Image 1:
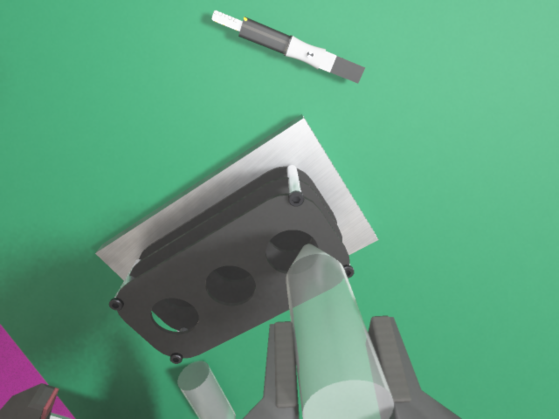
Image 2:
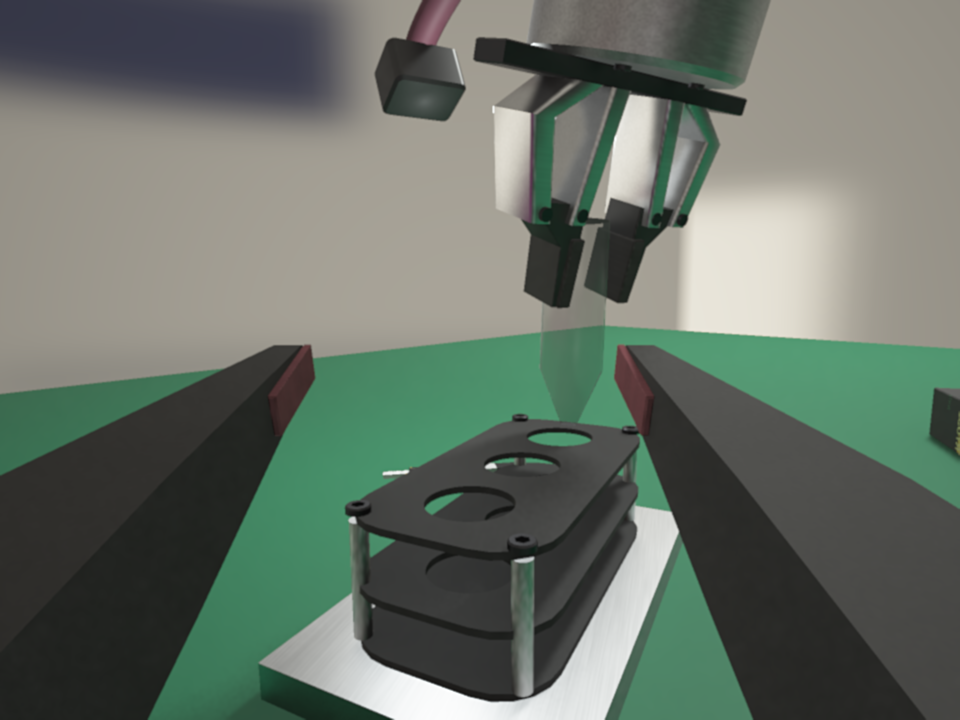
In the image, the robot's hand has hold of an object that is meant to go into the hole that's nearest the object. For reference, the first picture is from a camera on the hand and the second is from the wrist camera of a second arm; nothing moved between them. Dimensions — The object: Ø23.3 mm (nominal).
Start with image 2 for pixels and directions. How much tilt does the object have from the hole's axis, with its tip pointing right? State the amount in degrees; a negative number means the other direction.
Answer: -2
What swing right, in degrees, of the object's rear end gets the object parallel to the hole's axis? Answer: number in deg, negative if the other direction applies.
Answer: -2
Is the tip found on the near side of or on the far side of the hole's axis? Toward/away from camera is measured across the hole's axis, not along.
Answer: Far side
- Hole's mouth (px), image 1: (292, 252)
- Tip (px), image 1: (308, 249)
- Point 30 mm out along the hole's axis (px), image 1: (296, 296)
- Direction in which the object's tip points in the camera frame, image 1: [-0.04, -0.44, 0.90]
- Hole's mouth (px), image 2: (559, 436)
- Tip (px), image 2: (568, 424)
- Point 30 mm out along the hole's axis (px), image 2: (560, 355)
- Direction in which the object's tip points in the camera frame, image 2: [-0.02, 0.99, 0.12]
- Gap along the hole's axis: 0.28 cm
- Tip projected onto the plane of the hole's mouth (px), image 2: (568, 431)
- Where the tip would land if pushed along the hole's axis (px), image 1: (307, 246)
